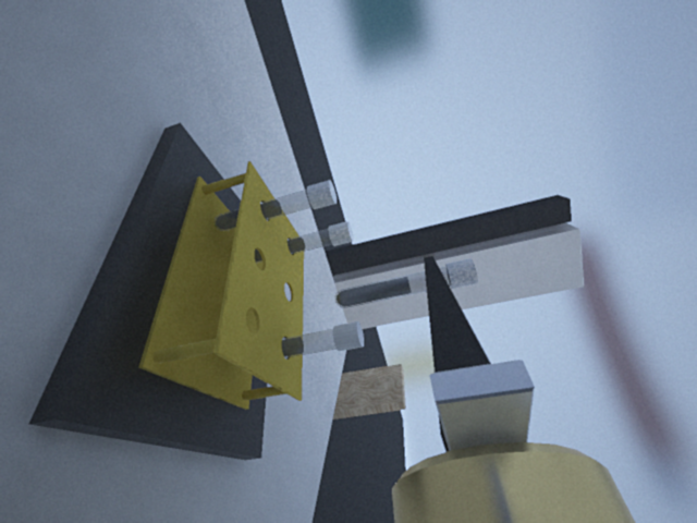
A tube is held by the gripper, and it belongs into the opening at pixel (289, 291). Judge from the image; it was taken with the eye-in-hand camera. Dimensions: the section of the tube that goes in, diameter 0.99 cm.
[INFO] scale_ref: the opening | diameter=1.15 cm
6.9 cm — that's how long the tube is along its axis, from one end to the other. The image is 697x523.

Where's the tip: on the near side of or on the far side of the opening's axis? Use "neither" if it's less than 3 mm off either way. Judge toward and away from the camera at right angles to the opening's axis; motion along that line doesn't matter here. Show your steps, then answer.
Tip at (335, 300), opening at (289, 291)
Gap along the axis ≈ 27.8 mm
Pushed straight in, it lands at (285, 310)
Its miss has a component of 7.3 px to the near side
Scale that way ≈ 0.72 px/mm
Offset = 7.3 / 0.72 = 10.1 mm
So: Near side
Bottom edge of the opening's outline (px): (291, 301)
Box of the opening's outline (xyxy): [284, 281, 293, 301]
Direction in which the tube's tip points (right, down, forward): [-0.96, 0.22, 0.19]
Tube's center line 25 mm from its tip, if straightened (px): (382, 290)
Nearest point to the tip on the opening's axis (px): (336, 281)
